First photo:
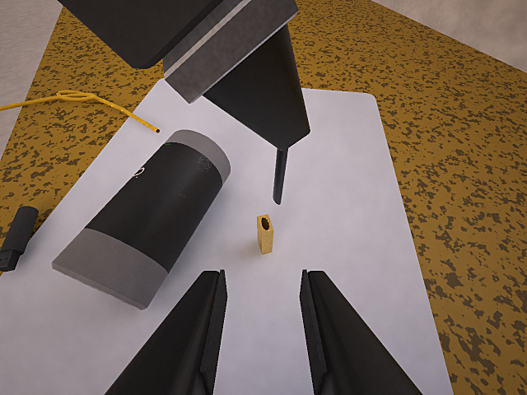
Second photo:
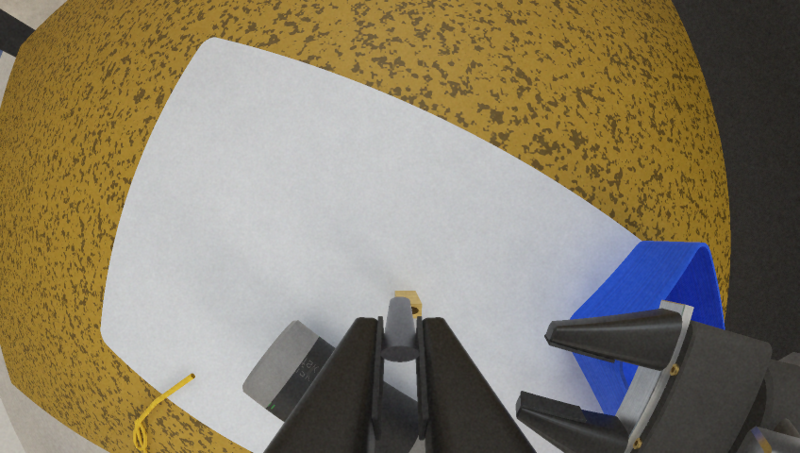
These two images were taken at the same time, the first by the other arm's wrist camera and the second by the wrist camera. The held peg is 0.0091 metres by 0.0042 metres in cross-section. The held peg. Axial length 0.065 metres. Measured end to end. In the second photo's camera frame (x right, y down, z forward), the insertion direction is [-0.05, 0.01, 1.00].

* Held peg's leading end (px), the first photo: [276, 198]
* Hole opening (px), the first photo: [265, 223]
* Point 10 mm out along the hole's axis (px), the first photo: [265, 214]
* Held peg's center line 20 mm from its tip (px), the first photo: [279, 175]
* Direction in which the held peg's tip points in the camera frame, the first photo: [-0.03, 0.64, 0.77]
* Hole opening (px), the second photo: [409, 311]
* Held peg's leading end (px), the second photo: [399, 301]
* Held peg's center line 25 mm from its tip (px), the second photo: [399, 314]
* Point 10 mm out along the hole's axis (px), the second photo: [410, 316]
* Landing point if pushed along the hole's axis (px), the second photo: [398, 294]
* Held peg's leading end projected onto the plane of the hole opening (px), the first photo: [275, 213]
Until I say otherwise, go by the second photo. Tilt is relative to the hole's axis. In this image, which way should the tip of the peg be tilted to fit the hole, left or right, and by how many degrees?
Left, 3 degrees
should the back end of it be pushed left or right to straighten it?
right
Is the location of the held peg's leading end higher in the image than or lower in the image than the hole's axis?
Higher
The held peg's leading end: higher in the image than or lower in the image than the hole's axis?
Higher
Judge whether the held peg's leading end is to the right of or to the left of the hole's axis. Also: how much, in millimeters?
5.4 mm left
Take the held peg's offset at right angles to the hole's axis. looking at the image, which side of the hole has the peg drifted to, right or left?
left
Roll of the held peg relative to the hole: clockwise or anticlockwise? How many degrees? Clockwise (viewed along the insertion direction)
2 deg anticlockwise
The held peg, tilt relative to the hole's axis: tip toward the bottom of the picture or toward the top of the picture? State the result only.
Down
